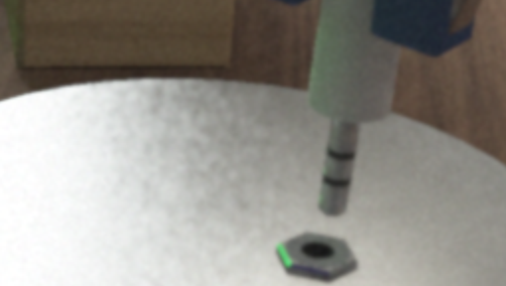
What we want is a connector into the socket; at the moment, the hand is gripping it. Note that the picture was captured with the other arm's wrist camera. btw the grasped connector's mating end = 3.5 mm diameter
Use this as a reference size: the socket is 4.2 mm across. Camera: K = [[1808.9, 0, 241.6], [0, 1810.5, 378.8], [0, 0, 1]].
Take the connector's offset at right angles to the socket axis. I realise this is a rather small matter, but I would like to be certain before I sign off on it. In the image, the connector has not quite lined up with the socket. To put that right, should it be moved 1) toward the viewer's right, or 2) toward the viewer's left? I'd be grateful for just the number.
2

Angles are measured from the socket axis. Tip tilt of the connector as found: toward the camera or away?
As found, the tip is tilted 3° toward the camera.

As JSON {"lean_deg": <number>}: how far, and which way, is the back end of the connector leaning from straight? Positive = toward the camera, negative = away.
{"lean_deg": -3}

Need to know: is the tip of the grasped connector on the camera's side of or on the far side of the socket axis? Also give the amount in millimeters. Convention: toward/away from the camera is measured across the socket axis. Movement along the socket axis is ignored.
Far side, 2 mm

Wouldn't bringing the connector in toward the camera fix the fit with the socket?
Yes

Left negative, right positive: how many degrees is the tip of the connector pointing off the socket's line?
-2°

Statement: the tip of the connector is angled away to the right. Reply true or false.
false

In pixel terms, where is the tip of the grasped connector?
(331, 212)

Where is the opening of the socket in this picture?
(317, 250)

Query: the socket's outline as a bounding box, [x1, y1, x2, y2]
[300, 241, 334, 259]

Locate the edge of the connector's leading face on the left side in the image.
(321, 210)

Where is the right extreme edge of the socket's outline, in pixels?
(334, 252)

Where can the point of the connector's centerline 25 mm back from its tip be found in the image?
(363, 15)

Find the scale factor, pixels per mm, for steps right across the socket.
8.3

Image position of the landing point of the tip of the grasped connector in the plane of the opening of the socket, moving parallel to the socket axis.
(327, 242)

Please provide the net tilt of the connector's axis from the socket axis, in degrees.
3°
